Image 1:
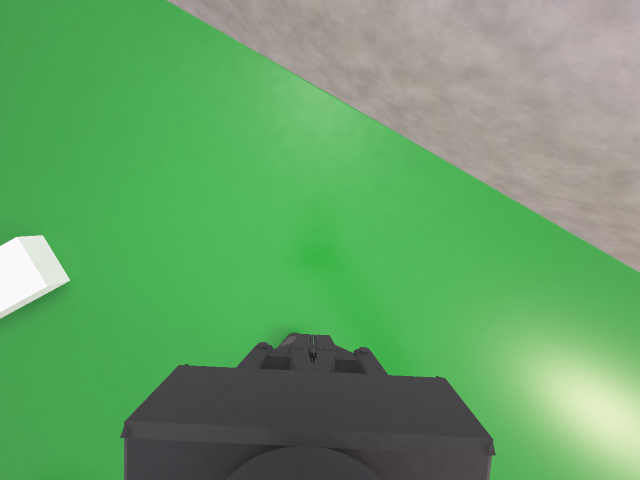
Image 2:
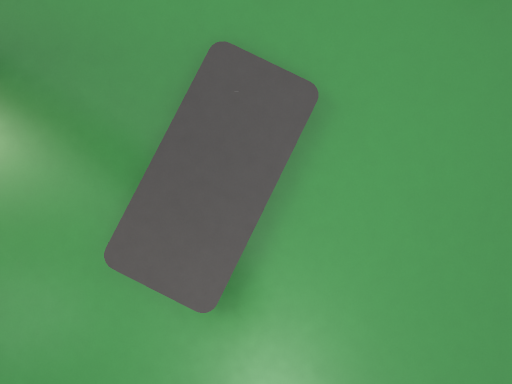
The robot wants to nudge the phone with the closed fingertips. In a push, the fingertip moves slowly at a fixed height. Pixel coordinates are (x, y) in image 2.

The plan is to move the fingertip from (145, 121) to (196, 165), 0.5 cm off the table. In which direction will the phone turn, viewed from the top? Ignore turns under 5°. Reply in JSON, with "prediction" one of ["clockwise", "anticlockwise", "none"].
{"prediction": "none"}
